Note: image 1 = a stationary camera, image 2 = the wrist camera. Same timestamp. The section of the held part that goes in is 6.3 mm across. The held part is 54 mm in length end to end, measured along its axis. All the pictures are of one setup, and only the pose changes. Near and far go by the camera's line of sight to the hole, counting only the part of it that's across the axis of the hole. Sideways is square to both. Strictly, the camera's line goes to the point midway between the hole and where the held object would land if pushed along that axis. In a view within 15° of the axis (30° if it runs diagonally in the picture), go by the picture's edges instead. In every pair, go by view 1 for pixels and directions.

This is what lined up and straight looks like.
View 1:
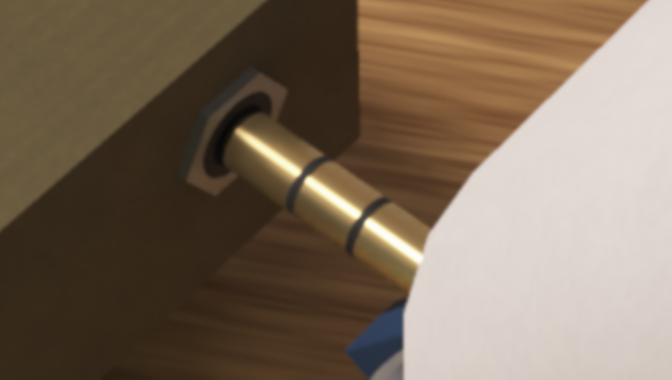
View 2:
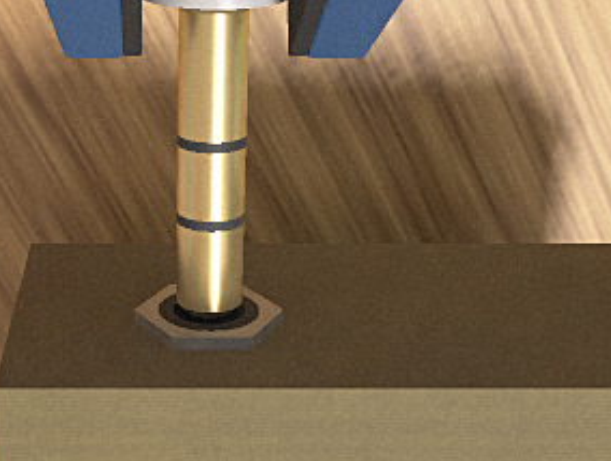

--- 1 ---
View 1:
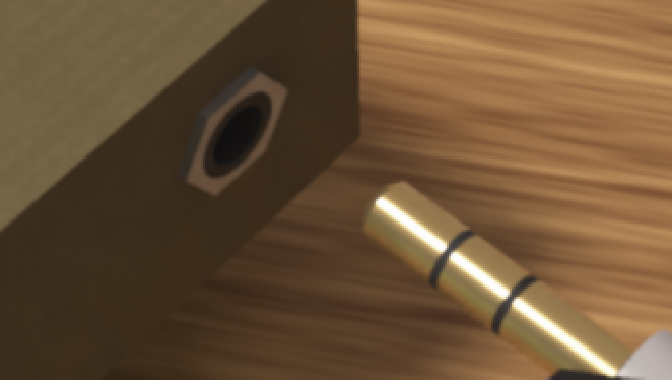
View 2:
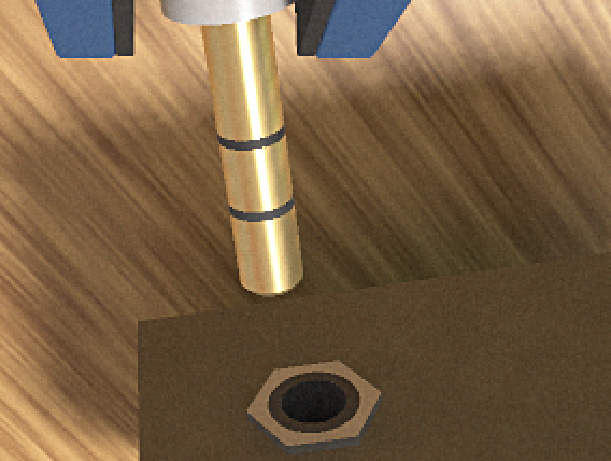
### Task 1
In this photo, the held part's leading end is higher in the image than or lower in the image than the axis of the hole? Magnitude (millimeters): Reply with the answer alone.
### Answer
Higher, 2.3 mm
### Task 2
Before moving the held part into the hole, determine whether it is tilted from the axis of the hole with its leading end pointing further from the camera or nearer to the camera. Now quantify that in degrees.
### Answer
Nearer, 3°
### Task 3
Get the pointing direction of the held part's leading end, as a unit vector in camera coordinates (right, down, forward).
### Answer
[-0.78, -0.52, 0.36]

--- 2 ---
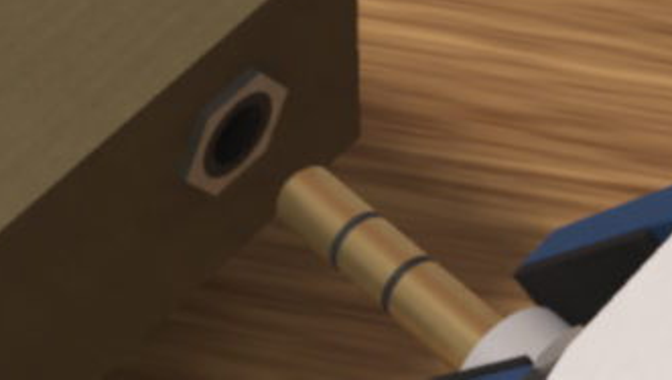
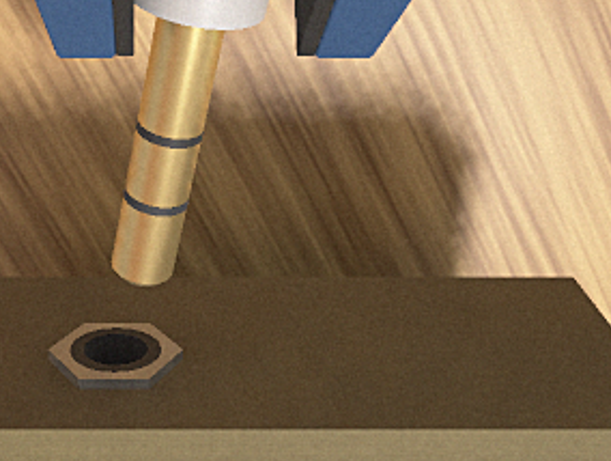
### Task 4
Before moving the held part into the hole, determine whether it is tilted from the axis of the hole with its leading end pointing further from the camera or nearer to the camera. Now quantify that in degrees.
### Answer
Further, 13°
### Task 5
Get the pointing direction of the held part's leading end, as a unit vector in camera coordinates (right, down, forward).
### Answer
[-0.66, -0.45, 0.60]
